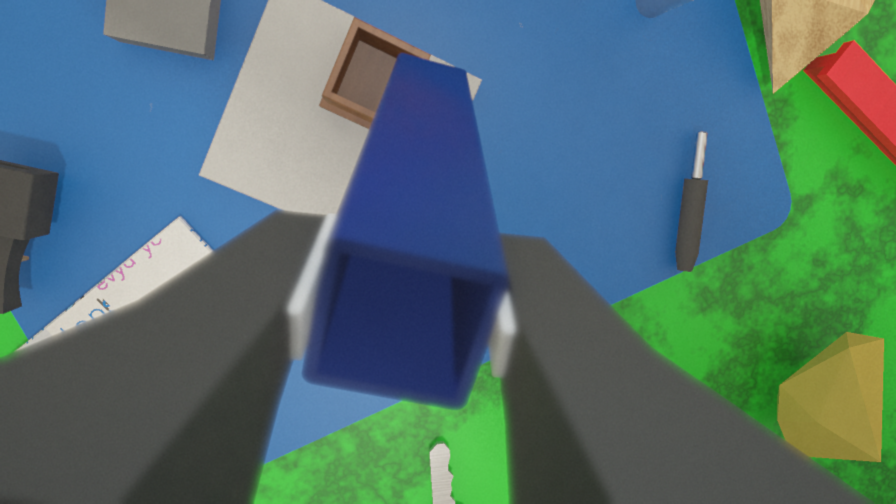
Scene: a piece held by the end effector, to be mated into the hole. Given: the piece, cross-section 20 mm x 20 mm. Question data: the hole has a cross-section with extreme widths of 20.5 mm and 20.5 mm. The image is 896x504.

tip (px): (425, 96)
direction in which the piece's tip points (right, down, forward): [-0.02, -0.47, 0.88]
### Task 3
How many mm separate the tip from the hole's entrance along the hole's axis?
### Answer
Unclear from nearly end-on: about 0 to 19 mm. A side view would settle it.
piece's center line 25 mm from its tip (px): (422, 120)
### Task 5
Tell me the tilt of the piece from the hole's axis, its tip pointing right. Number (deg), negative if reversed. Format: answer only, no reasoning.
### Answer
7
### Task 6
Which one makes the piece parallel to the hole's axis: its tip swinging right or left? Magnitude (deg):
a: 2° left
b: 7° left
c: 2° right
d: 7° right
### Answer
b
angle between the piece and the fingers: 0°
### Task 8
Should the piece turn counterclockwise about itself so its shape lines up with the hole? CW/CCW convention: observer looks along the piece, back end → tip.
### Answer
no
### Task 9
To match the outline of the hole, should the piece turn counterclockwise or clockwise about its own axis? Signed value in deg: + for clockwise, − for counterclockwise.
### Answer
11
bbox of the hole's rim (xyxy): [330, 26, 421, 121]
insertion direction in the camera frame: [-0.14, -0.16, 0.98]
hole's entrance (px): (376, 74)
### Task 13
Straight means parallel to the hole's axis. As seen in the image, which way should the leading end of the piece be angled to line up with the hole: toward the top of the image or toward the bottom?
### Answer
bottom
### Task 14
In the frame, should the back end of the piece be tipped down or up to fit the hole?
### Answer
up
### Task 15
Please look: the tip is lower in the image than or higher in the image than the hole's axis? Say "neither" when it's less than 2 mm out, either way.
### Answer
lower
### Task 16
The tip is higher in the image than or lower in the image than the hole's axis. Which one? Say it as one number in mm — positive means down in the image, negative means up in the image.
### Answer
7.0
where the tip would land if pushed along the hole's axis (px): (422, 99)
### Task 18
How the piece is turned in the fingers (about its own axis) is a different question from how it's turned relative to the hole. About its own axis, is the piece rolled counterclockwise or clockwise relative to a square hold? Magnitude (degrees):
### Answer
8° clockwise
